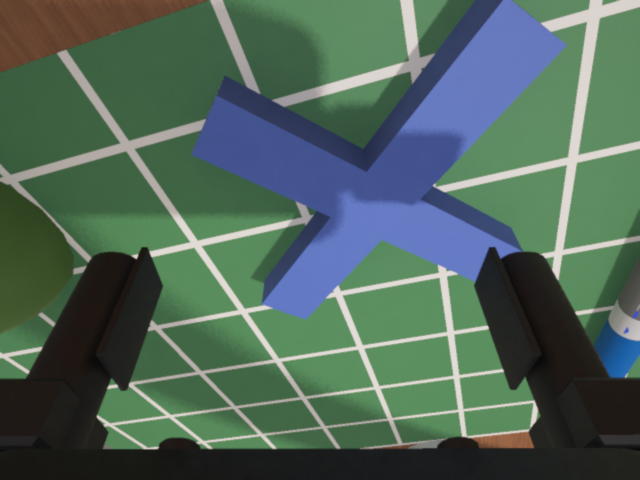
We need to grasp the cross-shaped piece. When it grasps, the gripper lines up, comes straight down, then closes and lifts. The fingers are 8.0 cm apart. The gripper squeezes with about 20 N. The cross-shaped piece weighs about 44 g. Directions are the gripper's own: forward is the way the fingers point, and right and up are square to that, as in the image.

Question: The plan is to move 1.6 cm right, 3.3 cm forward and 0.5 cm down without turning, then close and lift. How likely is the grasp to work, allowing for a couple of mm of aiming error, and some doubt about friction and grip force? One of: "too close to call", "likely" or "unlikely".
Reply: likely

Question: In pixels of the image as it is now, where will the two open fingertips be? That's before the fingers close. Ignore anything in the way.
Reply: (241, 200) and (497, 200)

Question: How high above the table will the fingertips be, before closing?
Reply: 0.7 cm
